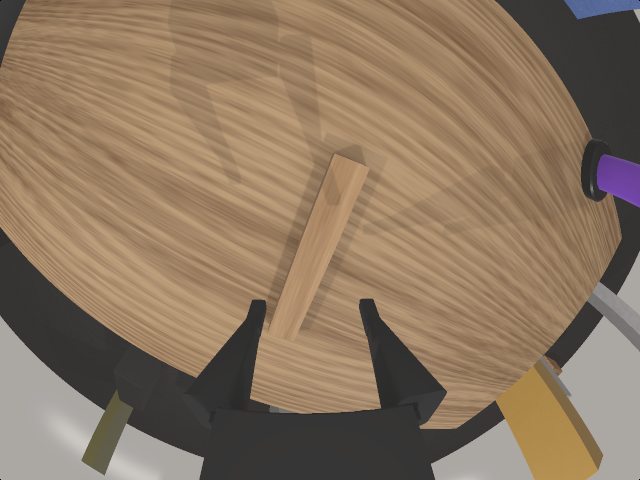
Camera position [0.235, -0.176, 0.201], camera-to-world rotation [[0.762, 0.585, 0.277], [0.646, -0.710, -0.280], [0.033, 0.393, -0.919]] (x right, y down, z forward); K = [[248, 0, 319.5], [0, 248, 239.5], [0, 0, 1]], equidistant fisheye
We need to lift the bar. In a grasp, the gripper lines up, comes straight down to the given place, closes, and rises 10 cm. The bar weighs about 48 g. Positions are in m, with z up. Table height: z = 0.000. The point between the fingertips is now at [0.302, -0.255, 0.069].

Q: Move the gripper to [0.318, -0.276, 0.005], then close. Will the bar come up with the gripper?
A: Yes

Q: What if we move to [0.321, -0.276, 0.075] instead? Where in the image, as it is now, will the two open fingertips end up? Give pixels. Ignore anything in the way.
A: [271, 341] and [358, 339]

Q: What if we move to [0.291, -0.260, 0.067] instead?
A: [251, 298] and [343, 298]
